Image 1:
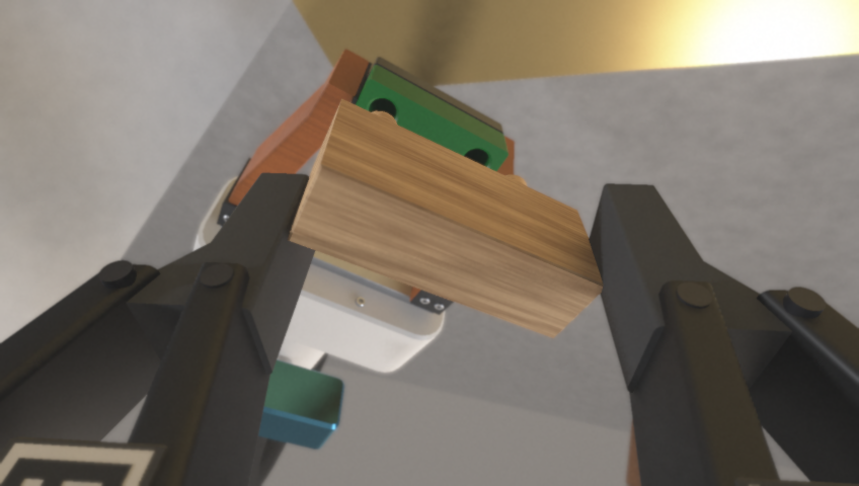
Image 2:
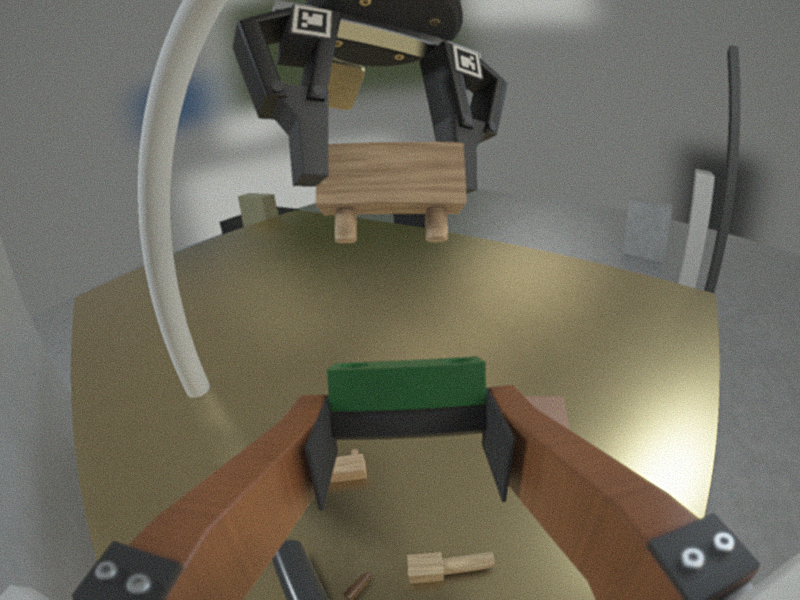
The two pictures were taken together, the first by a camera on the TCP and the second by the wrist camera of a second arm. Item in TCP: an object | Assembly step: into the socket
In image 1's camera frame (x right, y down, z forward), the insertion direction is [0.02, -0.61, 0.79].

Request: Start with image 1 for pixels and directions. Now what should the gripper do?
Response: Move the object 4.8 mm to the left and 16.1 mm away from the viewer. Then slide it straight in.
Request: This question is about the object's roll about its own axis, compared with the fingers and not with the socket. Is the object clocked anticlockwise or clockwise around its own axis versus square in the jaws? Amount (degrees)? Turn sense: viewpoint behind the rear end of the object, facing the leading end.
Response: 28° clockwise
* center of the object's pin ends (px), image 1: (447, 158)
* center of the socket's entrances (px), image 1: (430, 137)
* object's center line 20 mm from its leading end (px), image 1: (450, 206)
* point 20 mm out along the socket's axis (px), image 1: (429, 167)
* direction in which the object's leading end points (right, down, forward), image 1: [0.00, -0.63, 0.78]
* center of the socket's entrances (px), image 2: (406, 363)
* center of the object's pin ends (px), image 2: (391, 240)
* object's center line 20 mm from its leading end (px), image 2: (390, 191)
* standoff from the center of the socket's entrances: 45.2 mm
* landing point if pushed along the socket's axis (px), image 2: (396, 357)
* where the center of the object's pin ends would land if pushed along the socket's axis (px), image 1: (446, 90)
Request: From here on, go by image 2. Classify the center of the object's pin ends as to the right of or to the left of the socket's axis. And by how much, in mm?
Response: 3.2 mm left
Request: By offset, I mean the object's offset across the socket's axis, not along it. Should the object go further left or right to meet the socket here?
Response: right
